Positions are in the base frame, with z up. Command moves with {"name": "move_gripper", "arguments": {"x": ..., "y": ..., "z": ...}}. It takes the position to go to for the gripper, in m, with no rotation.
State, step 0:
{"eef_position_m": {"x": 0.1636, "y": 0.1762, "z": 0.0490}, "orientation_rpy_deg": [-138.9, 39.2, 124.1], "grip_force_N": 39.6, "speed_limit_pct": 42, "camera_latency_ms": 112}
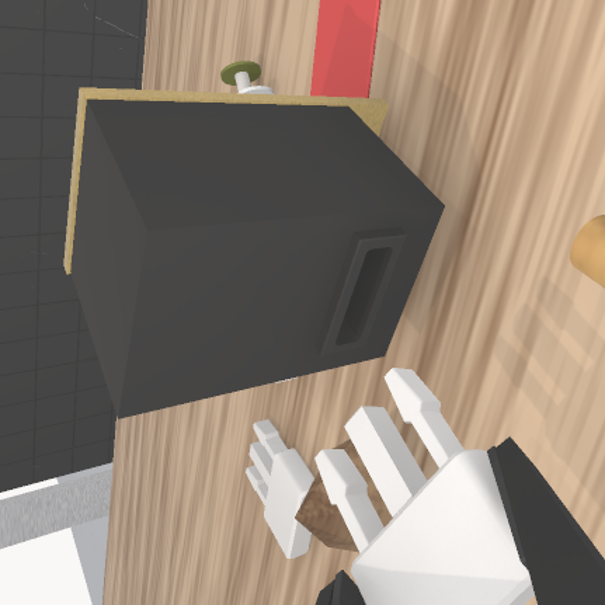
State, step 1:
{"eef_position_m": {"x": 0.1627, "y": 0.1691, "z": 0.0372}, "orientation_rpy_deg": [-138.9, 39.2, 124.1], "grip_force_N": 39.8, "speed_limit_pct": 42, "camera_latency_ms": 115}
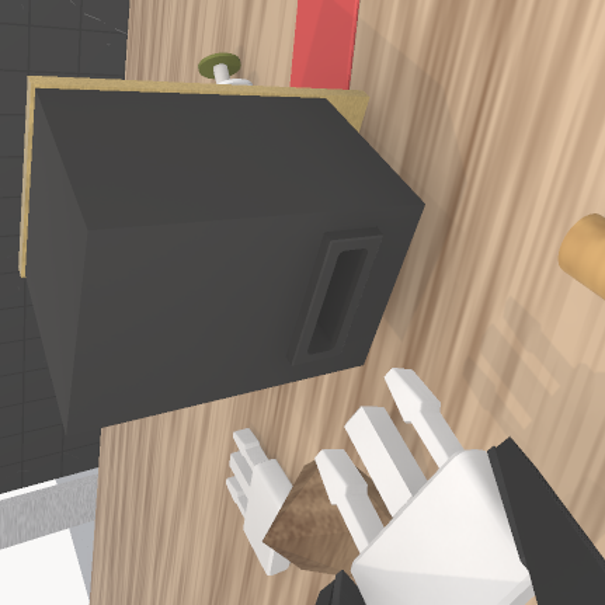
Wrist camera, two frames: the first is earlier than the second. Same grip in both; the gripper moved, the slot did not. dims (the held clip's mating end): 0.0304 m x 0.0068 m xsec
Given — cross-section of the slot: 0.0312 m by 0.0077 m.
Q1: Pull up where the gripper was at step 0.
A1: {"x": 0.1636, "y": 0.1762, "z": 0.0490}
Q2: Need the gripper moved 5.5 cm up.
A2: {"name": "move_gripper", "arguments": {"x": 0.1627, "y": 0.1691, "z": 0.0922}}
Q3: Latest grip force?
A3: 39.8 N
